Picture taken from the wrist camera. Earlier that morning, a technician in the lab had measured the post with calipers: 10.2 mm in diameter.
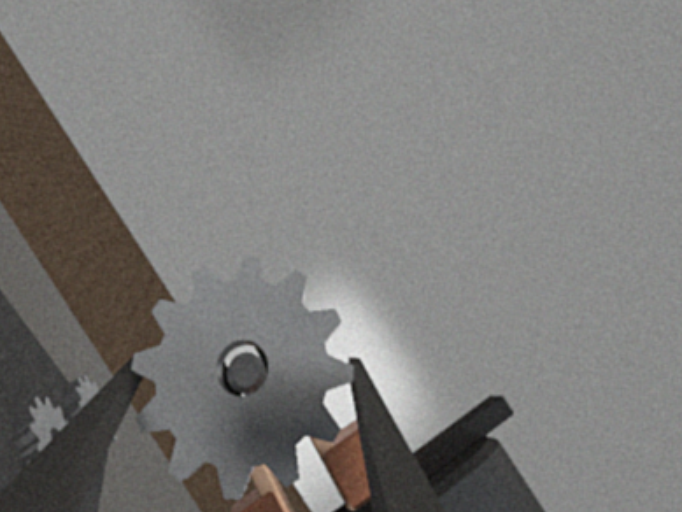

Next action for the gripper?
It's lined up and straight, so push it straight on.
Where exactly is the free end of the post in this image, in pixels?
(245, 371)
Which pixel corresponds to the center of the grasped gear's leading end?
(245, 371)
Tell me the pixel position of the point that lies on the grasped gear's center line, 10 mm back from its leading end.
(243, 368)
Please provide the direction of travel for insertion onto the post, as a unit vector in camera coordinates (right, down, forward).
[0.00, 0.47, 0.88]
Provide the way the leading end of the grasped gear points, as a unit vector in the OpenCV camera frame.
[0.00, 0.47, 0.88]
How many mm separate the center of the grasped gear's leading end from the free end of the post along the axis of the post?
Unclear from nearly end-on: roughly 0 to 14 mm. A side view would settle it.
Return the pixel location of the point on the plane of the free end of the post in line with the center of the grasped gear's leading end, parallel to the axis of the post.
(246, 371)
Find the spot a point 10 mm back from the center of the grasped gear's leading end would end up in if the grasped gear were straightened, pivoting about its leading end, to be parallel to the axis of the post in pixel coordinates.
(243, 368)
